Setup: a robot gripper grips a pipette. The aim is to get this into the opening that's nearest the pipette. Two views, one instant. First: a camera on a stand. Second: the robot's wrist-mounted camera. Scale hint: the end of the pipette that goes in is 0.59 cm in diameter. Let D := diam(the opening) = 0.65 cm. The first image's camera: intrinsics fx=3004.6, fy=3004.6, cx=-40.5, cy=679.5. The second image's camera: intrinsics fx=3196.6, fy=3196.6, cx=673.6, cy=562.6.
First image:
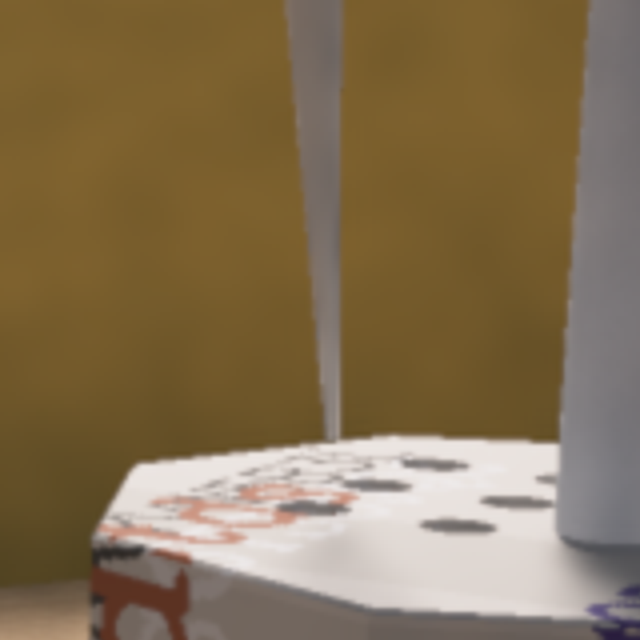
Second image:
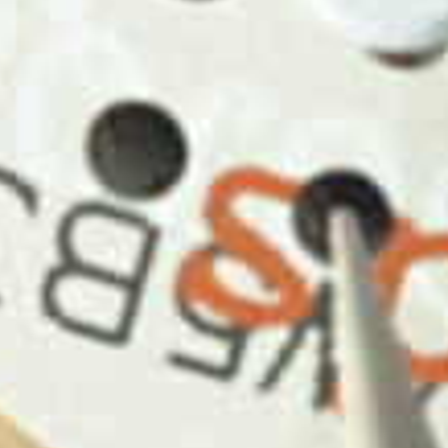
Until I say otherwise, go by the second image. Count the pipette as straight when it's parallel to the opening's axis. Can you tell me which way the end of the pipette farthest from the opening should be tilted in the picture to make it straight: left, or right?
Left
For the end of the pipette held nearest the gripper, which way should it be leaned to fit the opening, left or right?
left
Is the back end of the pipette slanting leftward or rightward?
It slants rightward.
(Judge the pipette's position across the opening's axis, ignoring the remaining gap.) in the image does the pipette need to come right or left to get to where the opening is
left
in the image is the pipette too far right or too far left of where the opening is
too far right
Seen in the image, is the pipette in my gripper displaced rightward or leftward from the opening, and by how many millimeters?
Rightward, 0.7 mm
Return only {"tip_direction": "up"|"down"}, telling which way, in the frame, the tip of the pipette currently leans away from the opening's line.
{"tip_direction": "up"}
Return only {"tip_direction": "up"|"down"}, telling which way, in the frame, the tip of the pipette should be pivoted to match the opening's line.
{"tip_direction": "down"}
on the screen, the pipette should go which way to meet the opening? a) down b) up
a
